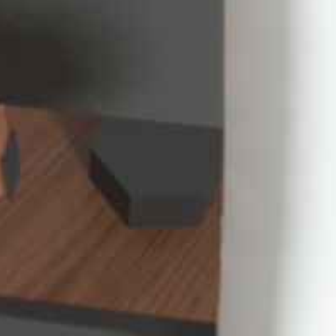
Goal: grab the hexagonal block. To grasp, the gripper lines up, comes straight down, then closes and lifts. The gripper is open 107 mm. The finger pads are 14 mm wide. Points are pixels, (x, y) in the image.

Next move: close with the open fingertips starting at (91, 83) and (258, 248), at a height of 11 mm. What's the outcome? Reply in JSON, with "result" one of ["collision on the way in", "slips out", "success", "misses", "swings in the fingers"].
{"result": "success"}
